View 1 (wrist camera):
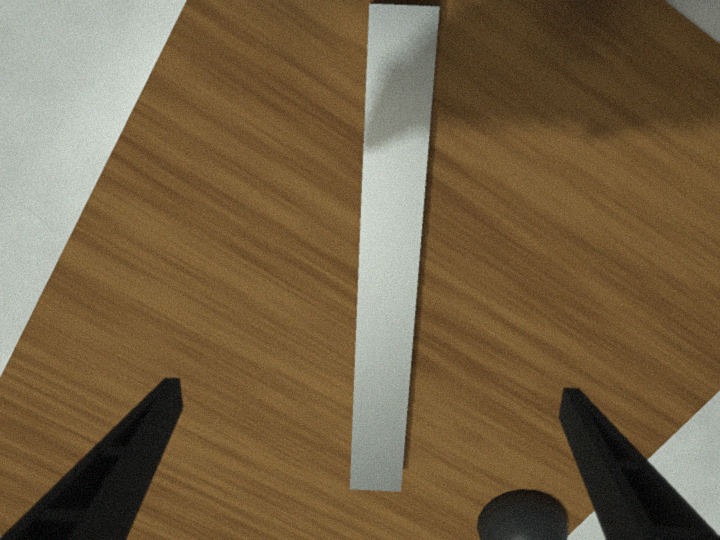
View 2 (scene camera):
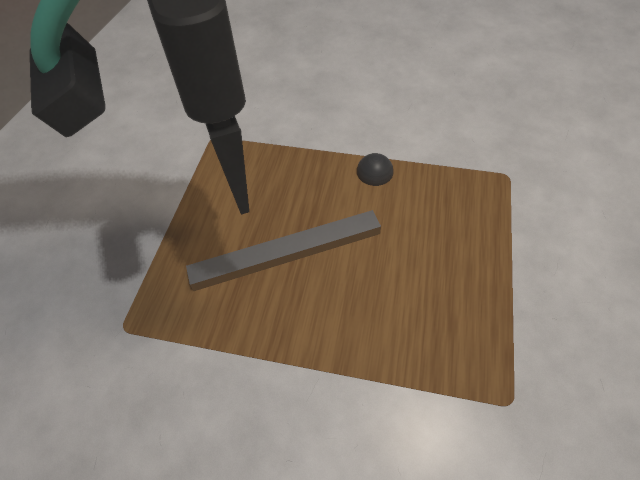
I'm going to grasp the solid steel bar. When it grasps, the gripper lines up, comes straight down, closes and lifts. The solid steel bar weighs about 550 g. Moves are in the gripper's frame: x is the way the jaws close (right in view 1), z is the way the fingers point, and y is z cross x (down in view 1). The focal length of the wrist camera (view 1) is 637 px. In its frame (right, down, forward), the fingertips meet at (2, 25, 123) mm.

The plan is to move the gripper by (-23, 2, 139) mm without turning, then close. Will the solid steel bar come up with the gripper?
No.
